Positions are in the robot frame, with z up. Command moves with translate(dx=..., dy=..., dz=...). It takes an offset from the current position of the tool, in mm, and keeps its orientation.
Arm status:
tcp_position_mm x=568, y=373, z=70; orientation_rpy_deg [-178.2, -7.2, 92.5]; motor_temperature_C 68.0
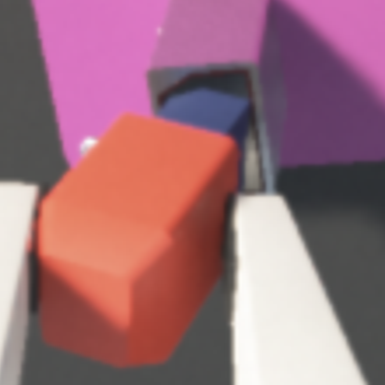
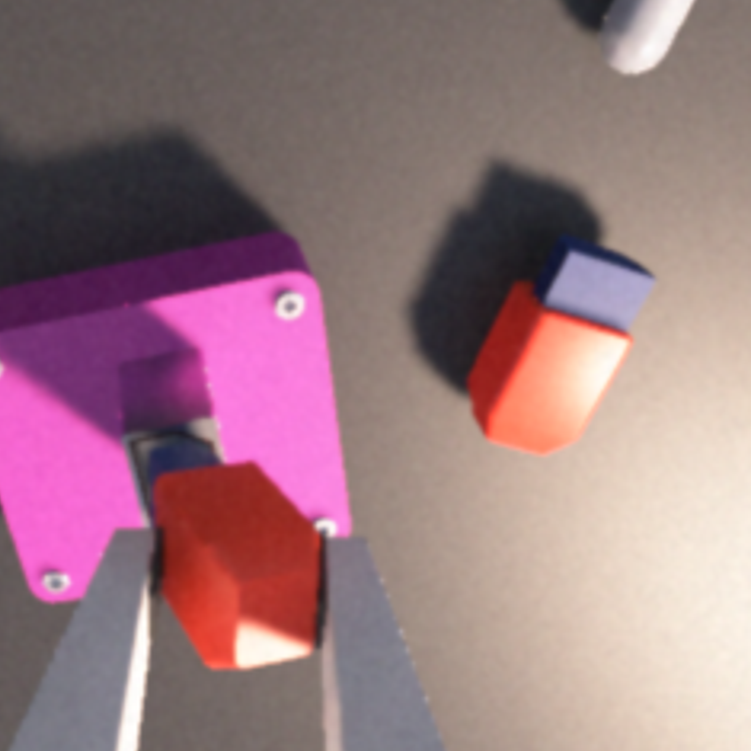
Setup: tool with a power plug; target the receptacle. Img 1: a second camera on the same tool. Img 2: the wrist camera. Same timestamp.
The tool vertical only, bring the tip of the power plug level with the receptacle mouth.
translate(dx=0, dy=0, dz=-3)
